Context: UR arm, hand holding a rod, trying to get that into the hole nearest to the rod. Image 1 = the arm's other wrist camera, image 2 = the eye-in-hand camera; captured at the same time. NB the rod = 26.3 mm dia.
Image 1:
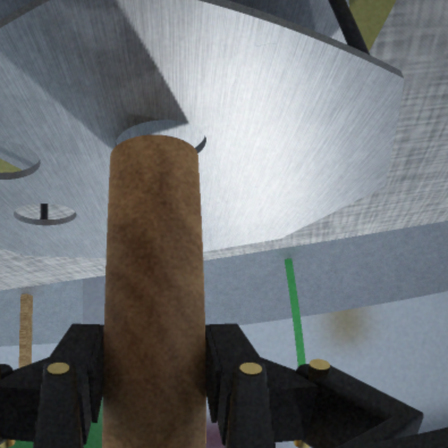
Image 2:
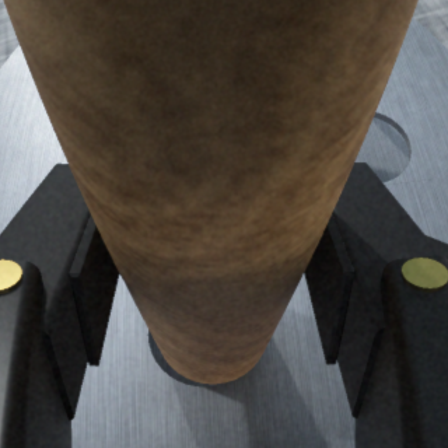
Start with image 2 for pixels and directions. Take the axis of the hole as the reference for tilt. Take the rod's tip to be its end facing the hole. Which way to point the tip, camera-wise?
Toward the camera.
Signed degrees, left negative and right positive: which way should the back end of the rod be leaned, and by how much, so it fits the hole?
-2.4°
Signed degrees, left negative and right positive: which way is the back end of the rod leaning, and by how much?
+2.4°
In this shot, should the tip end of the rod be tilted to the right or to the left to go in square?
It should be tilted to the right.
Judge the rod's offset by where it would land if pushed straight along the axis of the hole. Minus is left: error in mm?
2.1 mm
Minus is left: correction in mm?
-2.1 mm
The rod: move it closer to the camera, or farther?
Farther
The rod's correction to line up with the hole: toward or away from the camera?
Away
